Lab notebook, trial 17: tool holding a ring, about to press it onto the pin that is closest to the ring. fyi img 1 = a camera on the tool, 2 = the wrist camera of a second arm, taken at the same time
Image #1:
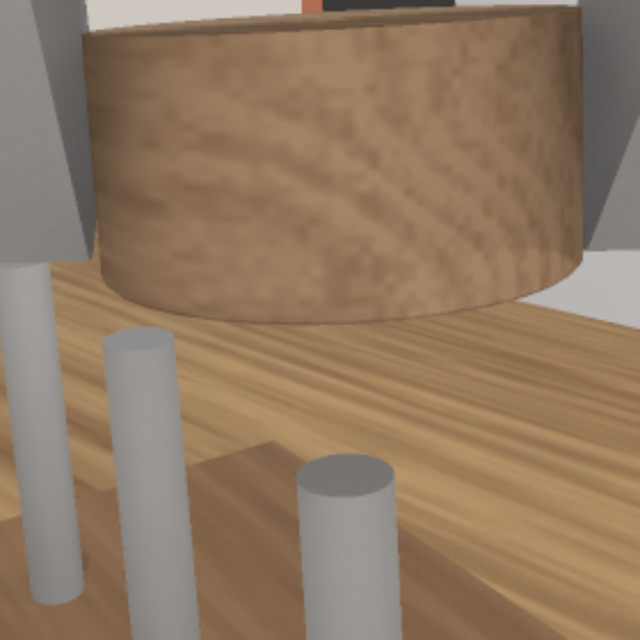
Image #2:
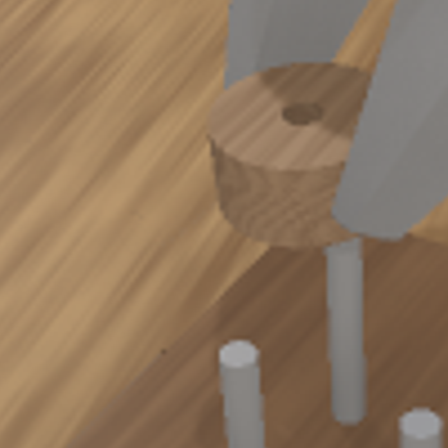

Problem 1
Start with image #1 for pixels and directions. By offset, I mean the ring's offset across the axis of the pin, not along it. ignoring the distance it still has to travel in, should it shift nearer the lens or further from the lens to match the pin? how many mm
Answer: nearer the lens, 6.5 mm
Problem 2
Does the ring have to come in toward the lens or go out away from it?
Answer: in
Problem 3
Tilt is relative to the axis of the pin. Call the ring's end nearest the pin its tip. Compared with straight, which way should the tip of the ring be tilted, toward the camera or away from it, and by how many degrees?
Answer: Away from the camera, 2.2°
